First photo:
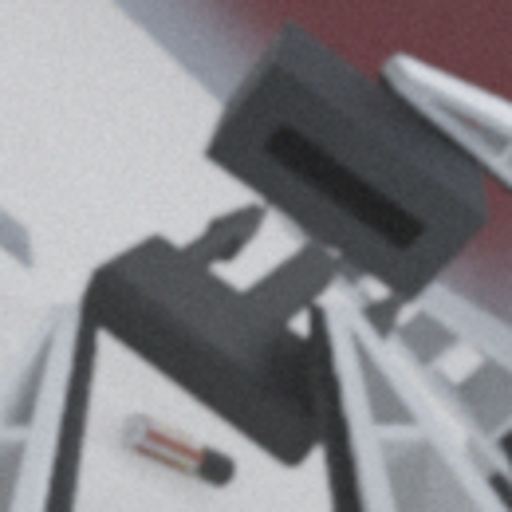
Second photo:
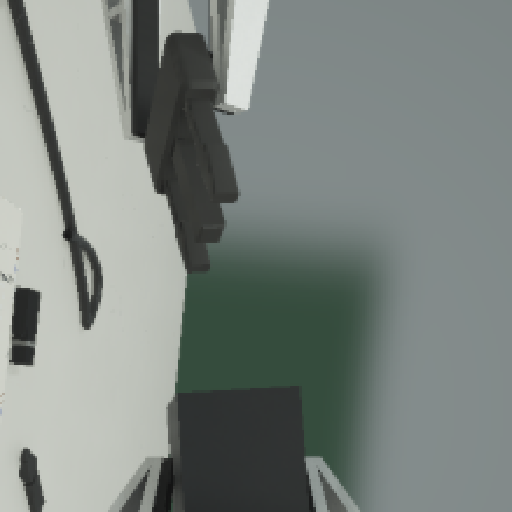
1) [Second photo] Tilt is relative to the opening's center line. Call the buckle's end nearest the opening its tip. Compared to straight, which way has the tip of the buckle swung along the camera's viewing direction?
Toward the camera
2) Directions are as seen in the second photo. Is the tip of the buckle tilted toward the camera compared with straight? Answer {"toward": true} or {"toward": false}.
{"toward": true}
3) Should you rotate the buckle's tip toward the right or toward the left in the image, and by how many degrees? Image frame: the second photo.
Toward the left, 10°
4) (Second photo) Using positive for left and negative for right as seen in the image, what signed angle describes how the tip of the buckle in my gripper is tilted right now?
-10°
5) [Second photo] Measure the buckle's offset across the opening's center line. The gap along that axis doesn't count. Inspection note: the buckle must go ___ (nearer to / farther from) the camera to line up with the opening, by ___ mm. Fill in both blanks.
Nearer to, 2.2 mm
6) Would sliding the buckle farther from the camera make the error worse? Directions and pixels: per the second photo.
Yes
